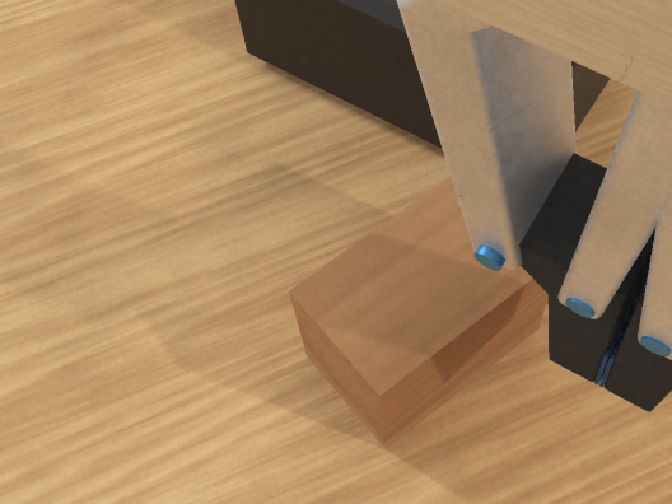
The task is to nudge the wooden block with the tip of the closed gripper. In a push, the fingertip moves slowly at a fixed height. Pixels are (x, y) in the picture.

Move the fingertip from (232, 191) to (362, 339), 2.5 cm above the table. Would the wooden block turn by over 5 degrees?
Yes.
